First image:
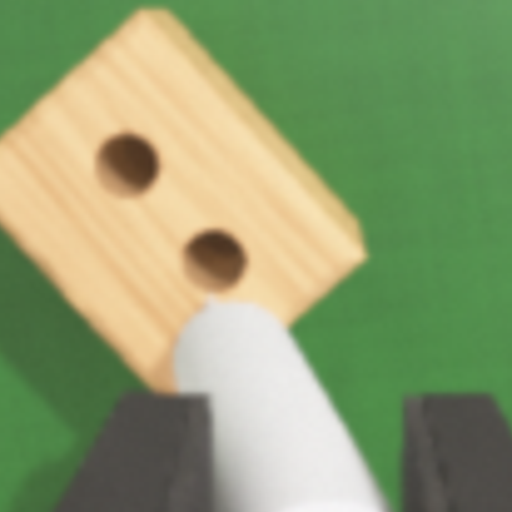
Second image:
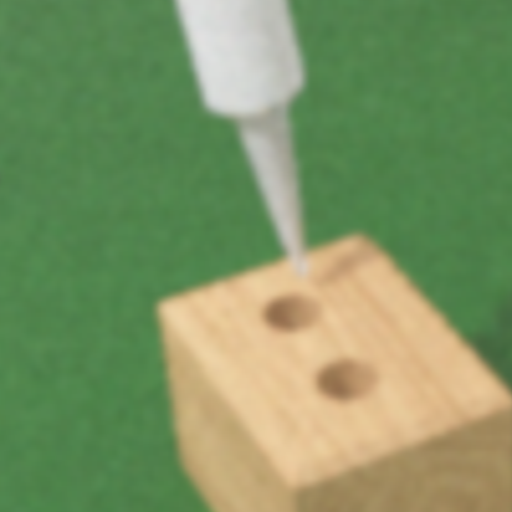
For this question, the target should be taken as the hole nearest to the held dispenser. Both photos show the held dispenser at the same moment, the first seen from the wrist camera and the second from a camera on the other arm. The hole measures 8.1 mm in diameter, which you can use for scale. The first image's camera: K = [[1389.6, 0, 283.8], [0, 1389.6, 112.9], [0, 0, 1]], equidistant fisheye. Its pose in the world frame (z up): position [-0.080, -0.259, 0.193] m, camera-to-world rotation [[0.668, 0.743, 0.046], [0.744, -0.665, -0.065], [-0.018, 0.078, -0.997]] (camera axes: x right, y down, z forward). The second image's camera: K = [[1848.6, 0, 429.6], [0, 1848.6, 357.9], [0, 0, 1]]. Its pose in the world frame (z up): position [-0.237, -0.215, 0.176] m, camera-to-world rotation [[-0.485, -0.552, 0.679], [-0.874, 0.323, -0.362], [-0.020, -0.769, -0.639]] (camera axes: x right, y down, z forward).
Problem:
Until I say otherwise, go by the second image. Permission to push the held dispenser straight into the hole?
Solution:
Not yet. Swing the held dispenser's tail end 8° right and 3° towards the camera, pivoting on its tip. Move the held dispenser 1.6 mm left and 4.0 mm towards the camera. Then guide it straight in.
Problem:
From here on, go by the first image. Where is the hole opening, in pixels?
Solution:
(214, 261)
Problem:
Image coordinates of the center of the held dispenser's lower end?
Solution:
(210, 302)
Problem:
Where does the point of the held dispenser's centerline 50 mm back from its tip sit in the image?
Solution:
(260, 427)
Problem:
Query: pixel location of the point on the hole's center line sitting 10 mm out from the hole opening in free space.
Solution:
(208, 277)
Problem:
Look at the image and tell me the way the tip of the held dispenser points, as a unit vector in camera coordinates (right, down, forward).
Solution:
[-0.13, -0.08, 0.99]
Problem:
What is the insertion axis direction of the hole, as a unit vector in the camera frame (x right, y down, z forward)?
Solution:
[0.02, -0.08, 1.00]
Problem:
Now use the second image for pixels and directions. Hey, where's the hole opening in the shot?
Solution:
(292, 312)
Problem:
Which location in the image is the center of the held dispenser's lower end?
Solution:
(301, 272)
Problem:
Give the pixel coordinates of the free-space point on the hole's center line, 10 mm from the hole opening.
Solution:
(287, 249)
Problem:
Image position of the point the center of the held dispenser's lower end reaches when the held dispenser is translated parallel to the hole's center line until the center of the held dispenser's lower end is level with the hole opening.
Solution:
(303, 292)
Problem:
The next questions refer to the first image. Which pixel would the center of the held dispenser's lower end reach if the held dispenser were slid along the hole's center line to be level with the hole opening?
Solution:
(212, 296)
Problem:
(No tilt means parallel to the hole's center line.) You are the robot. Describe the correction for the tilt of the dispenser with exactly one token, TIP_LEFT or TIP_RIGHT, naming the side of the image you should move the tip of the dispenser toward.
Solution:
TIP_RIGHT
